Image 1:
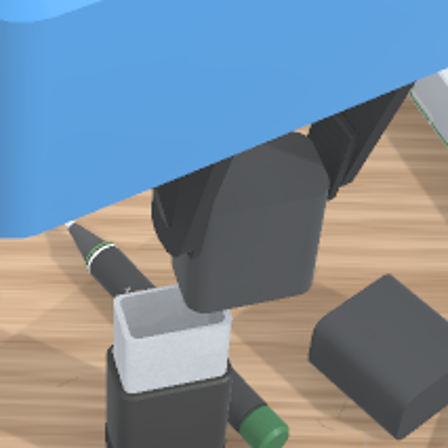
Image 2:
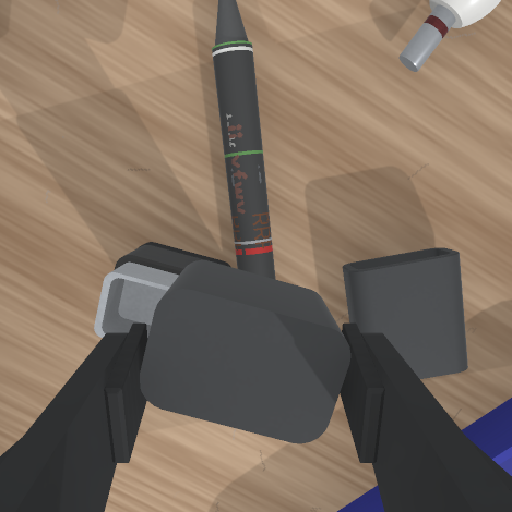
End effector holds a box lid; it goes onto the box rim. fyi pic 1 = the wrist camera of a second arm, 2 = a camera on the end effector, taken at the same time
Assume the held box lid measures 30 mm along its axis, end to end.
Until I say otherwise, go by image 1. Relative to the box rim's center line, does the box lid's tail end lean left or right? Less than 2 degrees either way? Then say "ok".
ok
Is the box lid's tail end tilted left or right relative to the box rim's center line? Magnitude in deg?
0 degrees
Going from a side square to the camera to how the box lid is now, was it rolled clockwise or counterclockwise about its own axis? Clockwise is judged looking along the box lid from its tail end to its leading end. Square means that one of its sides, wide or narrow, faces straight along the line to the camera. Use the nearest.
Counterclockwise
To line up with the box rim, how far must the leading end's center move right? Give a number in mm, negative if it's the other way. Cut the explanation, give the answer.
-13.4
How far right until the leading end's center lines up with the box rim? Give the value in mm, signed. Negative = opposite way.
-13.4
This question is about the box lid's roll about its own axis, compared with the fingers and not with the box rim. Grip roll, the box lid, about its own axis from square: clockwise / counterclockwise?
Clockwise
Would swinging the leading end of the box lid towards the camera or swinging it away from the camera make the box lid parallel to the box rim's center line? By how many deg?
2 degrees towards
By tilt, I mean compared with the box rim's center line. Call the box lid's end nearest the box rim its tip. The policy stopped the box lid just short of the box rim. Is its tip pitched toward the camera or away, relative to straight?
Its tip is pitched away from the camera.
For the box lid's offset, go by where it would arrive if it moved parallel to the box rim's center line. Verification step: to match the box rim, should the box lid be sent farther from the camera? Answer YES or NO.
NO
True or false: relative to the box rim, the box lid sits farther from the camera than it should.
True
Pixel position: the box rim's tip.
(172, 309)
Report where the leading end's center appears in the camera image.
(241, 272)
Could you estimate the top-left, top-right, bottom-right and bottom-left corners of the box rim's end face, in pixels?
(111, 296), (216, 276), (234, 323), (126, 344)
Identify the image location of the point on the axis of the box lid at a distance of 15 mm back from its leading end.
(246, 224)
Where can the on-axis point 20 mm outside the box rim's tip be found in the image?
(176, 244)
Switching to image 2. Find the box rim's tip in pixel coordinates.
(157, 318)
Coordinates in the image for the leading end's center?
(246, 320)
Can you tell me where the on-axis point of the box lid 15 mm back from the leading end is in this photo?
(245, 341)
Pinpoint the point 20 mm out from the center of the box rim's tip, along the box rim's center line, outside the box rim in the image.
(141, 343)
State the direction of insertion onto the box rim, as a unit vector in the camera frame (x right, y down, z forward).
[-0.01, -0.28, 0.96]
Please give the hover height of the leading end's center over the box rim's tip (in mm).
2.4
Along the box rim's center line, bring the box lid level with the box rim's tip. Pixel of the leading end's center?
(246, 318)
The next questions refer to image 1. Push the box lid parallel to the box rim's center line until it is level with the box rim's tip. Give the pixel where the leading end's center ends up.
(240, 279)
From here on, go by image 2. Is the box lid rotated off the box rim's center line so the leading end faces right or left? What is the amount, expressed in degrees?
1 degree right
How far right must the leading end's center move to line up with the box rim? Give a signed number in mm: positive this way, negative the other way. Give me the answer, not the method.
-16.5
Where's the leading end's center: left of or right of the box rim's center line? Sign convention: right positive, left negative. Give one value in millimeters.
16.5
